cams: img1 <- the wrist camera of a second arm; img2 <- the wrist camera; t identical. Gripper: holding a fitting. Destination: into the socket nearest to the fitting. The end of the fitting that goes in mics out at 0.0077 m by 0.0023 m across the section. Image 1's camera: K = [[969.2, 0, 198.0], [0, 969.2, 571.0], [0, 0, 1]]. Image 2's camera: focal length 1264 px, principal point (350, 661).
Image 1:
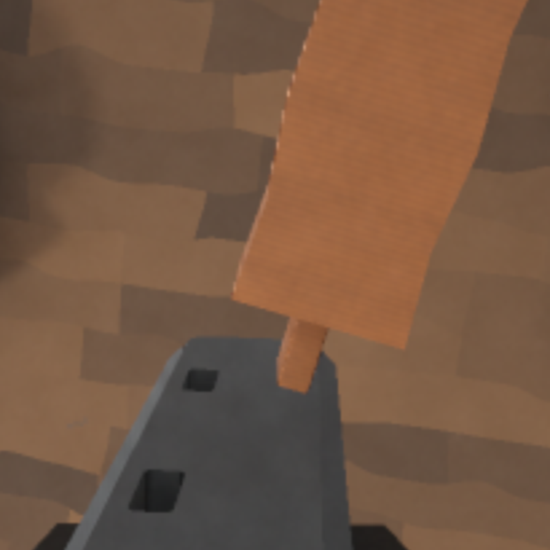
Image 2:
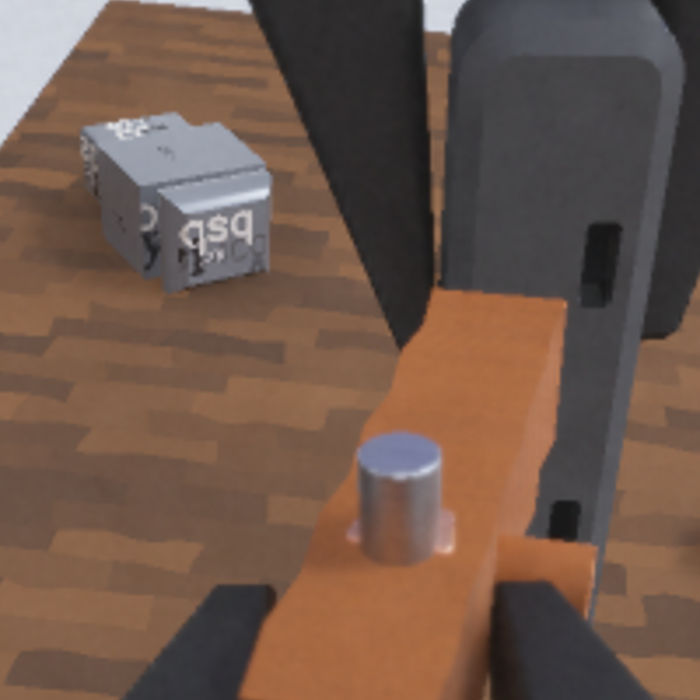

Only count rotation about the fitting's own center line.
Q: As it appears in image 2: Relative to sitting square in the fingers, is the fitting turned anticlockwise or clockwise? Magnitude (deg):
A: 0 deg
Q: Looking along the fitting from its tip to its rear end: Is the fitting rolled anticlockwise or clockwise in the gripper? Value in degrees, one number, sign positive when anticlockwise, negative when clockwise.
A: 0
